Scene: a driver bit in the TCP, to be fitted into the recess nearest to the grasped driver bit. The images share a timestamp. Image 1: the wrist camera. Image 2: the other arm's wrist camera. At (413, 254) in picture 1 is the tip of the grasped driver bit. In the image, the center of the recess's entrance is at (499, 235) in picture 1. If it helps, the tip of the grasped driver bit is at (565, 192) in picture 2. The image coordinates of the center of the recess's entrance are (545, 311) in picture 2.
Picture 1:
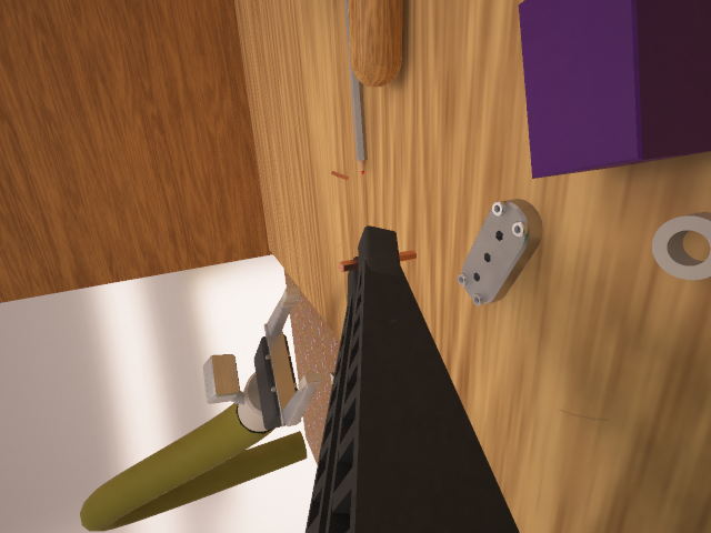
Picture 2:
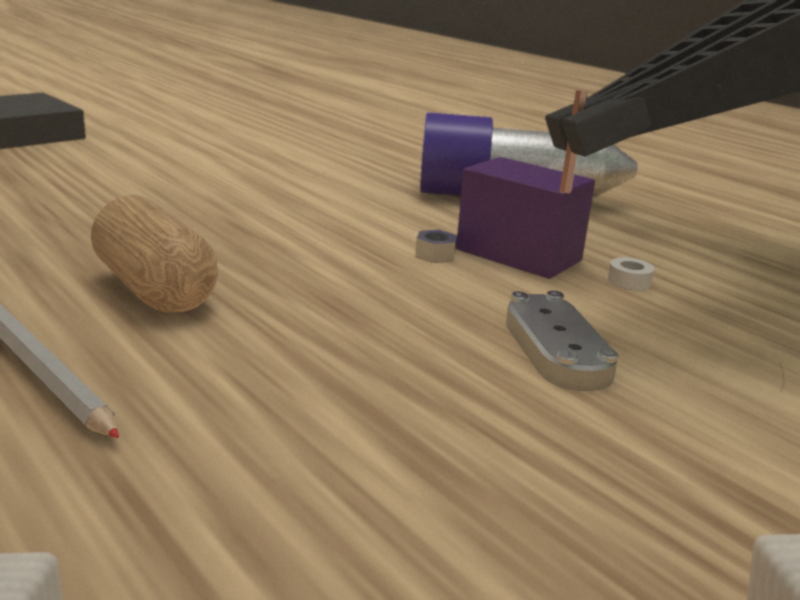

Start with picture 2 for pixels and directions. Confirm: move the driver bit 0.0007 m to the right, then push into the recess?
Not yet. That move goes the wrong way. Tilt the driver bit's rear end 9° toward the viewer, pivoting on its tip. Shift the driver bit 0.0007 m to the left. Then guide it straight in.

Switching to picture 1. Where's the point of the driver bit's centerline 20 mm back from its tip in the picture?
(370, 262)

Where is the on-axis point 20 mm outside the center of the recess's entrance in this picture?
(461, 243)

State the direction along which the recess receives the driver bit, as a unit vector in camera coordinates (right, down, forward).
[0.91, -0.19, 0.36]

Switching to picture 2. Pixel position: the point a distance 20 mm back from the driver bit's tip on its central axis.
(575, 129)

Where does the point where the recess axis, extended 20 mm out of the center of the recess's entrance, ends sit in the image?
(553, 256)

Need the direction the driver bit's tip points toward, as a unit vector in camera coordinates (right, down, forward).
[-0.11, 0.96, 0.26]

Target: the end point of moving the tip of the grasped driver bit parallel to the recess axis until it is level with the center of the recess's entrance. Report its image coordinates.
(547, 311)

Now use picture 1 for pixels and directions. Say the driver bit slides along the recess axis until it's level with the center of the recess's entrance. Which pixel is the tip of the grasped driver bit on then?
(499, 237)

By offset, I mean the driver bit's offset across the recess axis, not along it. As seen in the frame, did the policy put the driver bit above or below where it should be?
Below

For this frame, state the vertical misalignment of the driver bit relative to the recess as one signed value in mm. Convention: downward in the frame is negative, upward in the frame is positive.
-0.7 mm
